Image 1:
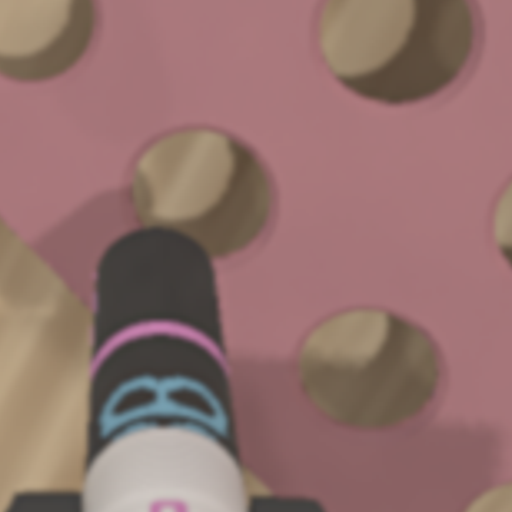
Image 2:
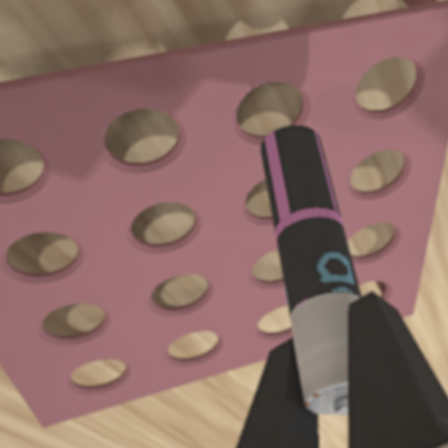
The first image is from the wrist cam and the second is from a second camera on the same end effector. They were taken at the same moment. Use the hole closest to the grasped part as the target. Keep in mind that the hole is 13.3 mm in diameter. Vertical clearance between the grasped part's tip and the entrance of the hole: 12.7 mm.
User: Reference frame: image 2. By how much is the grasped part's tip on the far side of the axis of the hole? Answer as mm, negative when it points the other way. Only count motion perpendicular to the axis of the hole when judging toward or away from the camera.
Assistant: -3.2

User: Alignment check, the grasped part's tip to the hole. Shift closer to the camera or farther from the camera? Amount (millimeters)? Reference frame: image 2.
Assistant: farther, 3.2 mm

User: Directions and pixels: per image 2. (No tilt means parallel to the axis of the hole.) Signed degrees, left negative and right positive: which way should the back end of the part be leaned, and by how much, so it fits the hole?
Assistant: +10°

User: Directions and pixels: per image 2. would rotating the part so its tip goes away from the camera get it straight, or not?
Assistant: yes

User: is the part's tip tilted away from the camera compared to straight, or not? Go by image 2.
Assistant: no
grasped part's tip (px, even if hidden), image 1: [155, 280]
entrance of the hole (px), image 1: [198, 201]
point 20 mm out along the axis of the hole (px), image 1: [166, 291]
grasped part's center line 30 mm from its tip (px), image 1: [163, 482]
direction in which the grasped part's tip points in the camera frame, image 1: [0.01, -0.38, 0.93]
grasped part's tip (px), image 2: [290, 144]
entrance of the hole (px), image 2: [271, 114]
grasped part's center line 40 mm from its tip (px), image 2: [340, 370]
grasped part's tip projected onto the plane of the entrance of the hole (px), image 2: [269, 100]
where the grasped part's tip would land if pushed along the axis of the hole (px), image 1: [176, 224]
